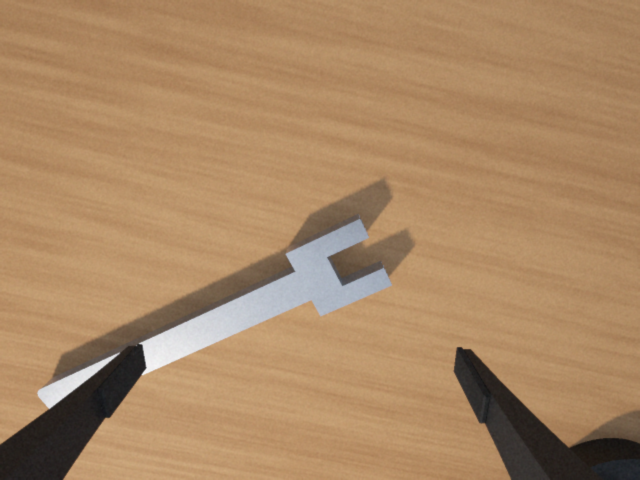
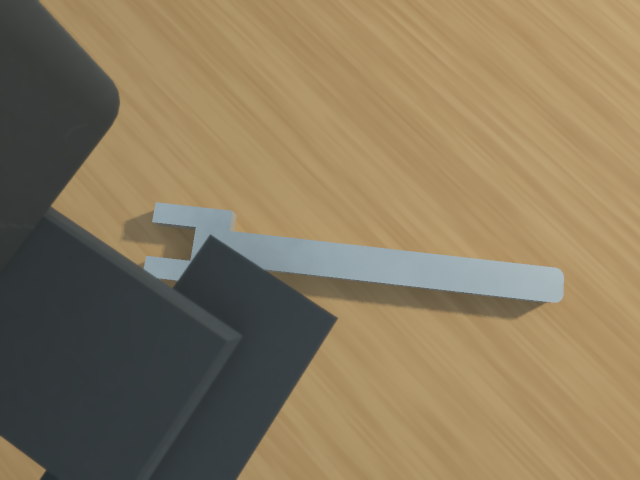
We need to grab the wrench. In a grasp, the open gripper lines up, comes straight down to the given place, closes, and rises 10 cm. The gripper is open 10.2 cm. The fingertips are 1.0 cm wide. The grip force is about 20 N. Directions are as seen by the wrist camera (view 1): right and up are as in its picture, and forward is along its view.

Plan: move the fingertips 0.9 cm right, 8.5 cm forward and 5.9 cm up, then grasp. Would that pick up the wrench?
No

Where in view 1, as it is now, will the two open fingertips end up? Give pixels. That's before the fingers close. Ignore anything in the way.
(232, 203) and (414, 203)
